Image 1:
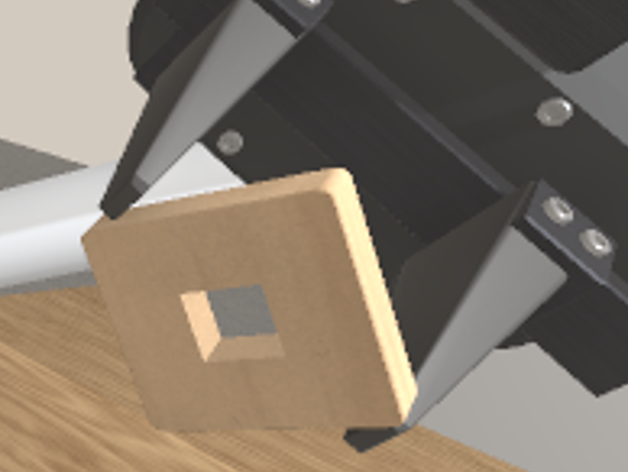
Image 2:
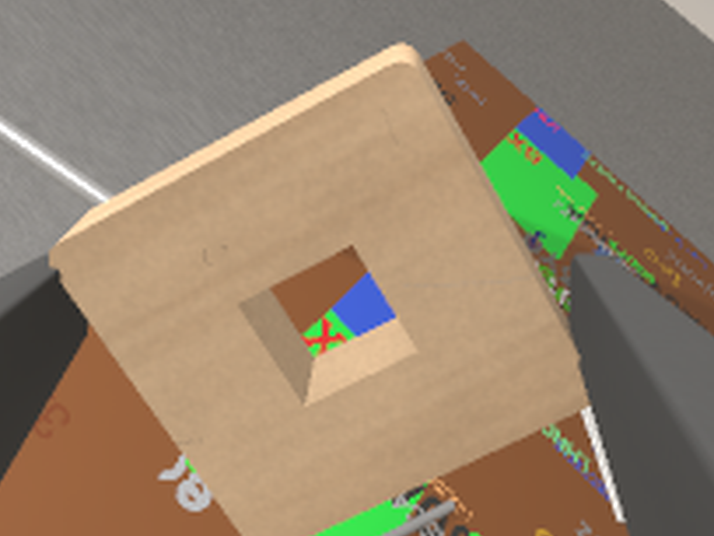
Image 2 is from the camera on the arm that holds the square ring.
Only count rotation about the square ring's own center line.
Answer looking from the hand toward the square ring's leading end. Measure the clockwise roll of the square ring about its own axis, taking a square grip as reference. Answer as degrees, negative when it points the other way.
-29
